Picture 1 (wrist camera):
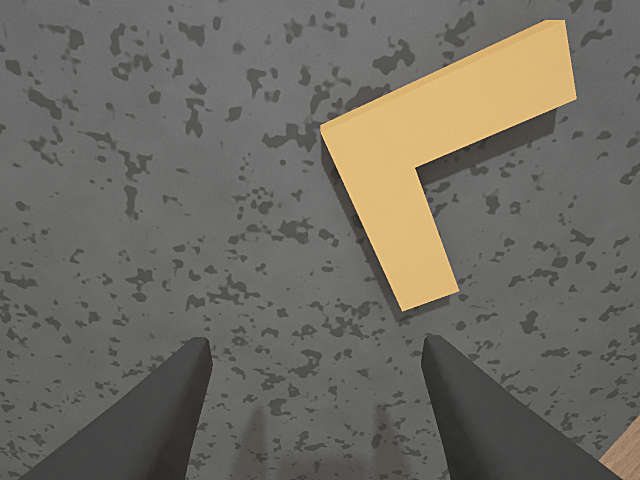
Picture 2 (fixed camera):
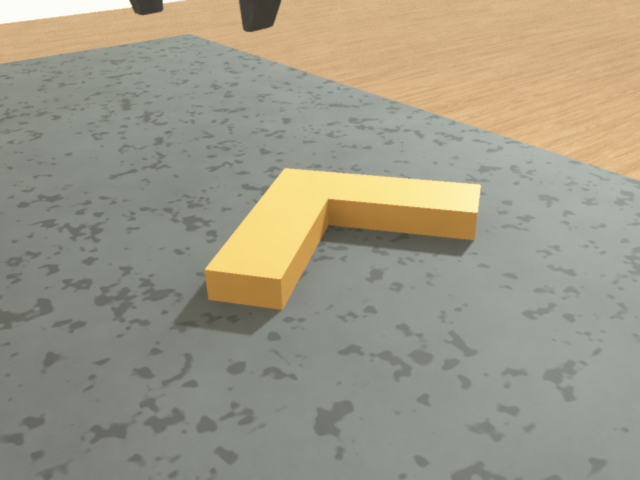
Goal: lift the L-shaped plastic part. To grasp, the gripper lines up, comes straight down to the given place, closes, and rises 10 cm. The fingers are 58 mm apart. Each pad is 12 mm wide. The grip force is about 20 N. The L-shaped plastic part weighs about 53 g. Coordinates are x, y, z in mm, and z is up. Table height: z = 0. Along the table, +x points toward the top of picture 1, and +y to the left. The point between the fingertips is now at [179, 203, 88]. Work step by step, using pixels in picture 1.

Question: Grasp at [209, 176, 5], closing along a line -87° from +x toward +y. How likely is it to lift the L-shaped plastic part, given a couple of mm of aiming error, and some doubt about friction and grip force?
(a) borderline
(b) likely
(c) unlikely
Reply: Open fingertips: [310, 160] and [449, 151]
Their height above the table: 5 mm
Way in: a finger hits the L-shaped plastic part at [464, 146].
Answer: c
